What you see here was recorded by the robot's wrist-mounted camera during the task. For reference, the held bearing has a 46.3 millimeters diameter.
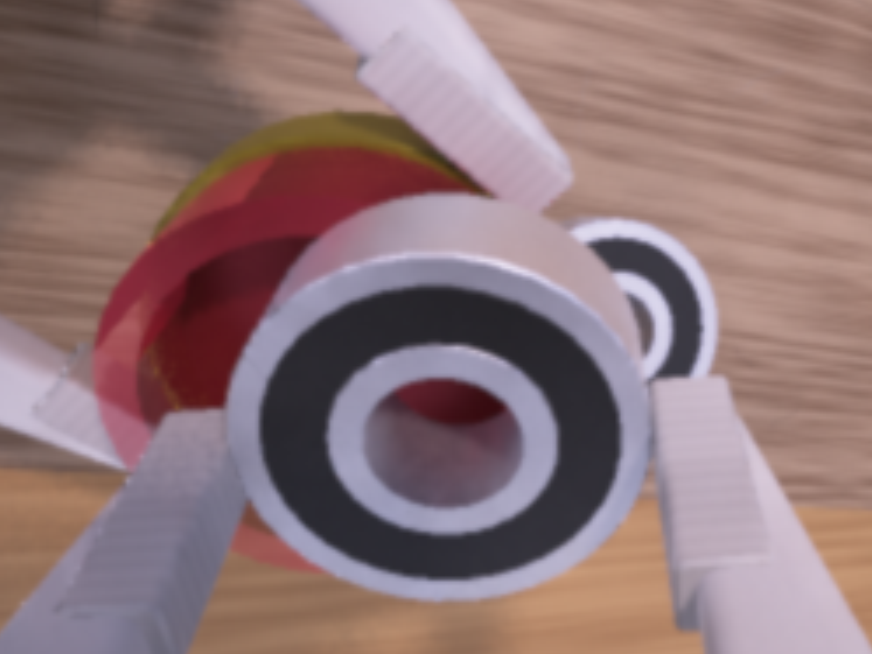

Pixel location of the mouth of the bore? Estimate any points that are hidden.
[330, 404]

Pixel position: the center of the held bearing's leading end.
[457, 367]

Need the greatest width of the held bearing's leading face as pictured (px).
374 px

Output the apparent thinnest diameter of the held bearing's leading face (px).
316 px

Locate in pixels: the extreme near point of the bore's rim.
[370, 244]

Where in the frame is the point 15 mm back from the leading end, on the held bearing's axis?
[445, 436]

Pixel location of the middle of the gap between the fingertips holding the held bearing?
[453, 424]

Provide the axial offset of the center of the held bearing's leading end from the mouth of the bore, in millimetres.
0.1 mm

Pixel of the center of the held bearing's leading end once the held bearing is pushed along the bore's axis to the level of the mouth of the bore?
[457, 366]

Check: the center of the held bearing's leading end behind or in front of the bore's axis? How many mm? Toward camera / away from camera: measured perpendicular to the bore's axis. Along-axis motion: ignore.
in front, 10.1 mm

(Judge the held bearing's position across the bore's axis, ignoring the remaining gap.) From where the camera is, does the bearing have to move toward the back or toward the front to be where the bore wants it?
back

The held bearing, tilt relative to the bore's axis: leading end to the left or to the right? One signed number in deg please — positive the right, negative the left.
0
